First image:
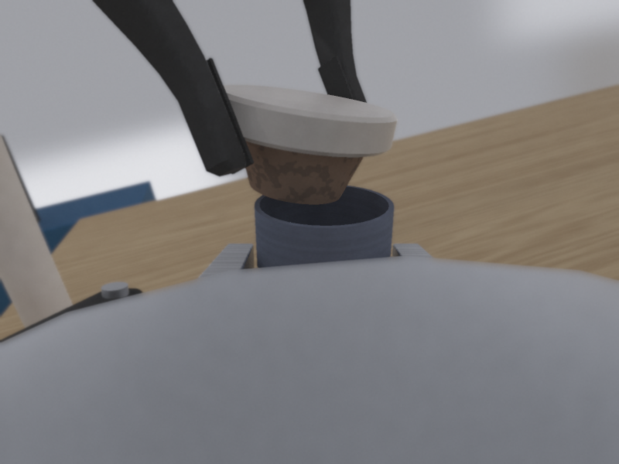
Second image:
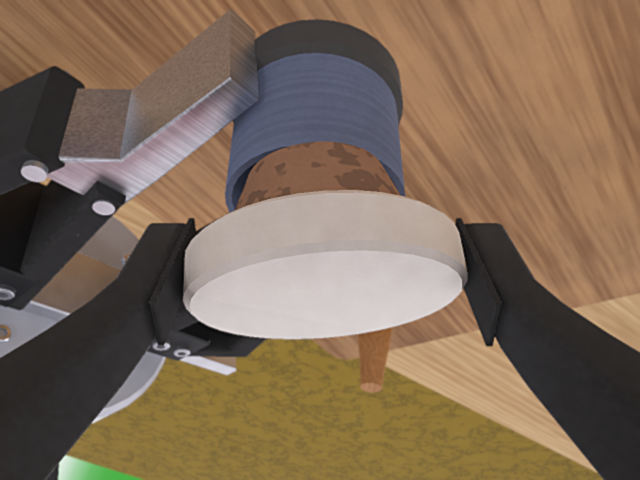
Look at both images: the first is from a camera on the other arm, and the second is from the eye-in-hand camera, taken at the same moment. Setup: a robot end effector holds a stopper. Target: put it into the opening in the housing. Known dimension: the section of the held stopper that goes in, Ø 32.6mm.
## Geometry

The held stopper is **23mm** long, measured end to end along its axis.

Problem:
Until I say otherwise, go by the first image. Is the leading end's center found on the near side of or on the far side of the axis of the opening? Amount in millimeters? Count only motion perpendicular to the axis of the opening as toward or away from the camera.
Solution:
far side, 6.5 mm

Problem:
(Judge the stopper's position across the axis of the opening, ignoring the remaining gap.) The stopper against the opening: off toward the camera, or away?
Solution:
away
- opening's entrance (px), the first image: (323, 202)
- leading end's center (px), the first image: (295, 188)
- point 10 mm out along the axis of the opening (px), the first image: (324, 164)
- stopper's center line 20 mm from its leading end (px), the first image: (306, 113)
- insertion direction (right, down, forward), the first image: [0.00, 0.93, 0.37]
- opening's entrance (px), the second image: (315, 204)
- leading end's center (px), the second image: (316, 181)
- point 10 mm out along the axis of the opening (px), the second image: (314, 247)
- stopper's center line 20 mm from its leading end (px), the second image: (325, 284)
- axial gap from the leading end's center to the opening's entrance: 1.9 mm
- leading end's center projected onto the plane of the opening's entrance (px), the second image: (316, 173)
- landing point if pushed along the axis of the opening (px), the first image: (295, 195)

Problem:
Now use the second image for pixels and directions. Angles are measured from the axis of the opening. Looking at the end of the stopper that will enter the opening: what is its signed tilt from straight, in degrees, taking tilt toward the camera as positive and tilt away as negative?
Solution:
7°

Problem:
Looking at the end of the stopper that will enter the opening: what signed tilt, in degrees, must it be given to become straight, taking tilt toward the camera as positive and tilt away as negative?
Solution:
-7°
